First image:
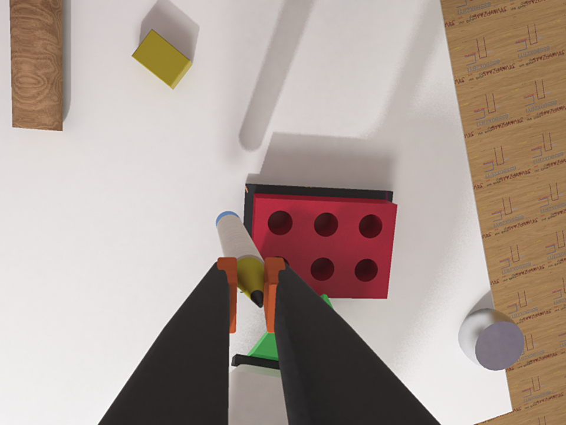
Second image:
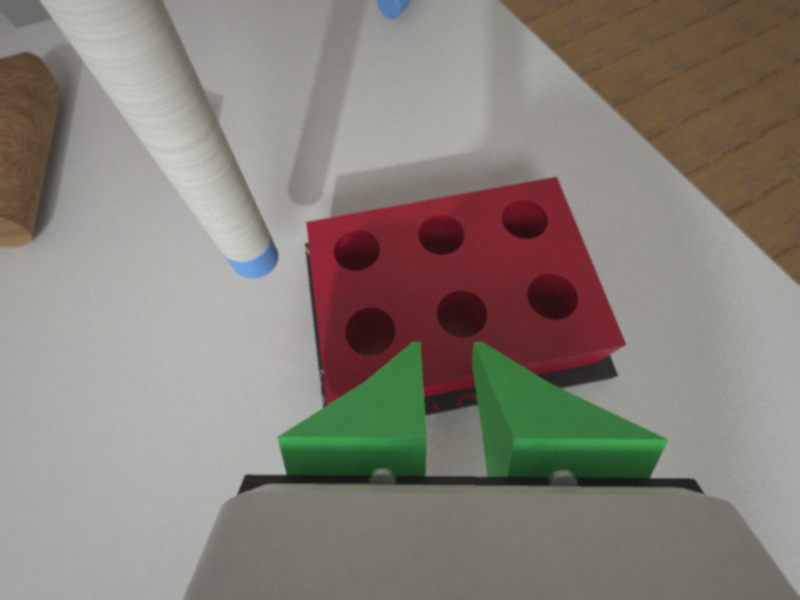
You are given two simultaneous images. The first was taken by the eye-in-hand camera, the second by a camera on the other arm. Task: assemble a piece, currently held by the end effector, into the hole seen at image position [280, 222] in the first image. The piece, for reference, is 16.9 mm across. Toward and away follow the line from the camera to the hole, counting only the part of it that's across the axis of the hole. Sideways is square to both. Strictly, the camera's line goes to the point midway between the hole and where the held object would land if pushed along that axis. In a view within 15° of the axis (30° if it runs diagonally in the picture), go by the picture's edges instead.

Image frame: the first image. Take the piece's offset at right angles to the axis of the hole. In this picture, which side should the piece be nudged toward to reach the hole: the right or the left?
It should be nudged toward the right.
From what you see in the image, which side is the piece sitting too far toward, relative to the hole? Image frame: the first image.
The left
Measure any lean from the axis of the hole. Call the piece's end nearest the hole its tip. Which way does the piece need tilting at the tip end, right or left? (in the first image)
Right
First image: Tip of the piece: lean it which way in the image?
Right
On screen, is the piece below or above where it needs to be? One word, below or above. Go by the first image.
above
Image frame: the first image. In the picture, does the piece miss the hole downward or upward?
It misses upward in the picture.
